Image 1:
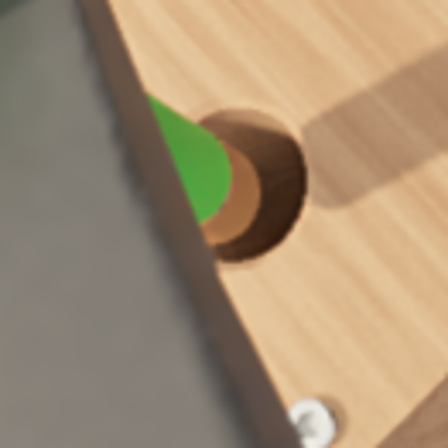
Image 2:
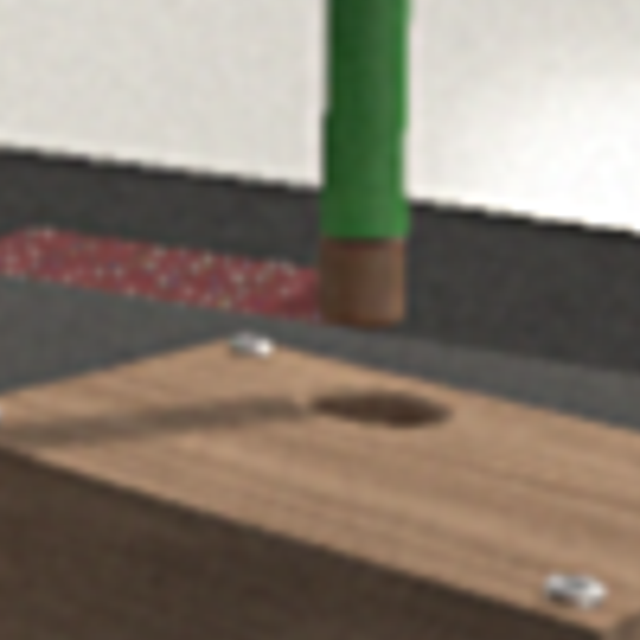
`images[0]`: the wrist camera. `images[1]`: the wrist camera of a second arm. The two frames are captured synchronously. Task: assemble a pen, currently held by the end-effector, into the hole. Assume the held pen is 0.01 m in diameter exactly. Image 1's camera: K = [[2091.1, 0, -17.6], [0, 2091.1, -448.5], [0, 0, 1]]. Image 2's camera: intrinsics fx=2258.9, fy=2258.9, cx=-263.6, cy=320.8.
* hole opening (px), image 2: x=374, y=405
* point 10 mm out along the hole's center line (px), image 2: x=383, y=325
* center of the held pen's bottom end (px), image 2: x=359, y=322
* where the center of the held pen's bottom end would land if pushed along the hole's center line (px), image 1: x=247, y=214
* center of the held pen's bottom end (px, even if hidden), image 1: x=215, y=194
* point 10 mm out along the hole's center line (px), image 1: x=197, y=159
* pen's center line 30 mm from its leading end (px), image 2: x=365, y=73

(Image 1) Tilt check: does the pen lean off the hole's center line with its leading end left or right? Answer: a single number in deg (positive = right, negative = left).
-4
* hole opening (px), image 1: x=231, y=181

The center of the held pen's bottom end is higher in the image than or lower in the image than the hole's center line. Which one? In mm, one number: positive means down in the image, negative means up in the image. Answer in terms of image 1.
3.6
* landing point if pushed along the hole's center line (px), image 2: x=351, y=397
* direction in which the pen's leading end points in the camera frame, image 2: [0.03, 0.98, 0.19]

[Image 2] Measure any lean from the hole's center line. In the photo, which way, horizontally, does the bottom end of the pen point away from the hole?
Right

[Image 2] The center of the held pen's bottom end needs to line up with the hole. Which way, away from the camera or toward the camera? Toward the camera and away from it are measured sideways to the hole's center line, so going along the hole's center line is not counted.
toward

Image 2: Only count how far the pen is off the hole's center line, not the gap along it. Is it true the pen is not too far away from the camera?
No
